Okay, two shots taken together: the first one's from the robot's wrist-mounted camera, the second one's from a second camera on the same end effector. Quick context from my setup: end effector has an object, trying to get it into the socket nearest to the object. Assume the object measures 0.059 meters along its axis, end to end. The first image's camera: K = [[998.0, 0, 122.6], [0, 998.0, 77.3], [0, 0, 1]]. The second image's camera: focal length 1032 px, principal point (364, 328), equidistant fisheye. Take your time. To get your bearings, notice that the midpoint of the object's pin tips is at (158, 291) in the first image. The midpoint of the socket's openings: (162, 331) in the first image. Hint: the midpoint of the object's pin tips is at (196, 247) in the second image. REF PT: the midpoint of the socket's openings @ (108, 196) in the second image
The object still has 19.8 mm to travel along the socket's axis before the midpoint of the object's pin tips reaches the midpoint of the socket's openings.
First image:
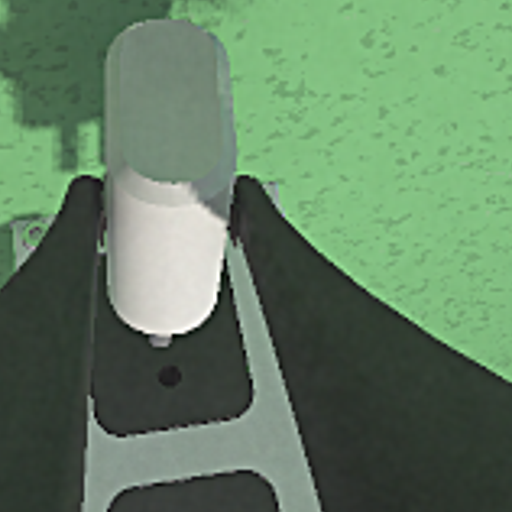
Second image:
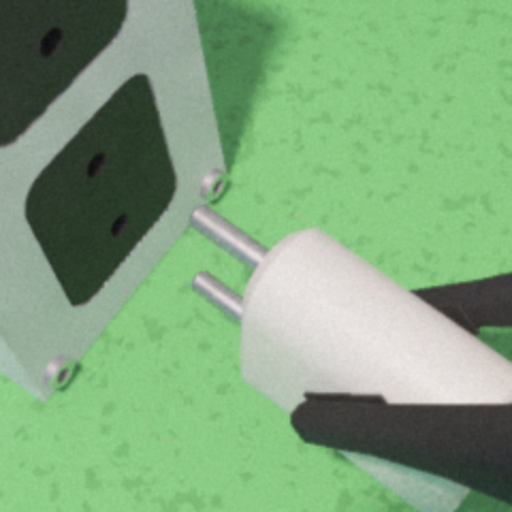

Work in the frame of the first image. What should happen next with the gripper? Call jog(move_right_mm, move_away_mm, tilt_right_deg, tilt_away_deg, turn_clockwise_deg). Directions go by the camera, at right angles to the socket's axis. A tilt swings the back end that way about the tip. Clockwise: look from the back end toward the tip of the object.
jog(-0.1, 0.1, -4, -4, -7)
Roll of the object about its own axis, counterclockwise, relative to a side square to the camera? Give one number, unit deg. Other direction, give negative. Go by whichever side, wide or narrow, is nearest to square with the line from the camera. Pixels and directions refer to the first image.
4
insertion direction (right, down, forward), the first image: [0.07, 0.60, 0.80]
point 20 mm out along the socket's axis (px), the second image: (198, 248)
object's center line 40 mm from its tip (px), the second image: (389, 387)
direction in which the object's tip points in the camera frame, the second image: [-0.80, -0.57, 0.22]
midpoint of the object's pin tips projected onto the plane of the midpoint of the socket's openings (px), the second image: (108, 196)
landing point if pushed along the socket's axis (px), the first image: (162, 332)
